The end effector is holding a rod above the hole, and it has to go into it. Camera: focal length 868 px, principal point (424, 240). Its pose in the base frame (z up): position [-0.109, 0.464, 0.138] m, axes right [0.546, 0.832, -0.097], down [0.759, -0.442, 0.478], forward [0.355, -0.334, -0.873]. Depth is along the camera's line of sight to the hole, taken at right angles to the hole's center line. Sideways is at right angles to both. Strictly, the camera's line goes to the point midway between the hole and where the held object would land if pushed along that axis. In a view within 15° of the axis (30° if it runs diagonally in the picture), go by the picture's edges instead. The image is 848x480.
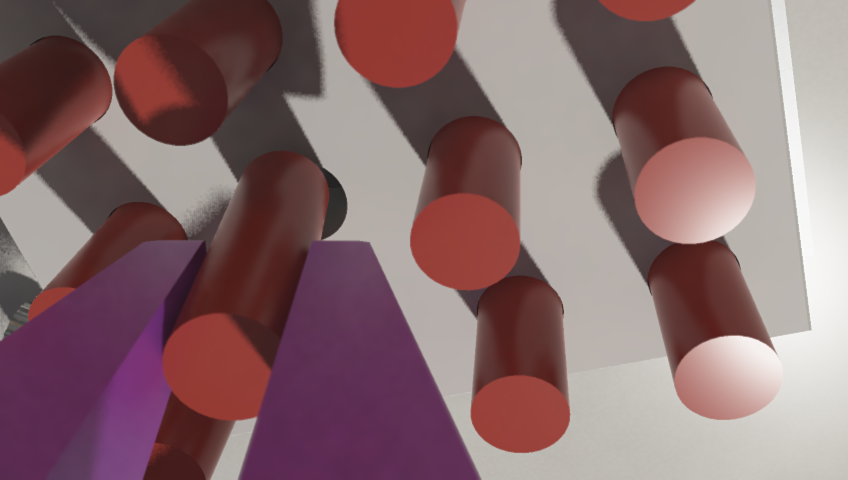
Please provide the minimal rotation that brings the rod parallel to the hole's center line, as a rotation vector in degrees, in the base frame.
[6, -2, 0]

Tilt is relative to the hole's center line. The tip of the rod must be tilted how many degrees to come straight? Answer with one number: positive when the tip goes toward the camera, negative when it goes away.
+5°

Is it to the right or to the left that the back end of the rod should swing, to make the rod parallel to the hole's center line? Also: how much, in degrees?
left, 5 degrees

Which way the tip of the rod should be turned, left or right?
It should be turned to the right.

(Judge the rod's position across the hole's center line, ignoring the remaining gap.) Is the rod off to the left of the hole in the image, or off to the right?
It's off to the left.

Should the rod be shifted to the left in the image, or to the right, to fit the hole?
It should be shifted to the right.

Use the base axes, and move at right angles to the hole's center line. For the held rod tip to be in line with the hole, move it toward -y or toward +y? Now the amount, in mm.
+y, 0.2 mm

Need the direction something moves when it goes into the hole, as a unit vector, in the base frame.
[0.00, 0.00, -1.00]

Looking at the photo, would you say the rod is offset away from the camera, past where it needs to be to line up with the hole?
No

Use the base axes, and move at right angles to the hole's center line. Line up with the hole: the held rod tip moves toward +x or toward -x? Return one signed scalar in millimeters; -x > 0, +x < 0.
-2.8

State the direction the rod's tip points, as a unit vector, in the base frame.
[-0.03, -0.11, -0.99]

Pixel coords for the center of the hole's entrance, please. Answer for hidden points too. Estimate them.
(302, 202)

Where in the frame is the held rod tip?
(284, 192)

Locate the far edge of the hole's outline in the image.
(284, 236)

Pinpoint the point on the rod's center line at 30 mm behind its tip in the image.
(240, 331)

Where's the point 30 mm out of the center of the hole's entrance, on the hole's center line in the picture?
(230, 347)

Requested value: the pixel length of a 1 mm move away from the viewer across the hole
7.2

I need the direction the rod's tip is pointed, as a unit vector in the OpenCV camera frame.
[-0.02, -0.45, 0.89]

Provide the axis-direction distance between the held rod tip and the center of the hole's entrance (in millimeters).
2.1 mm

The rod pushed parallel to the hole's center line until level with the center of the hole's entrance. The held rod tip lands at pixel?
(288, 185)
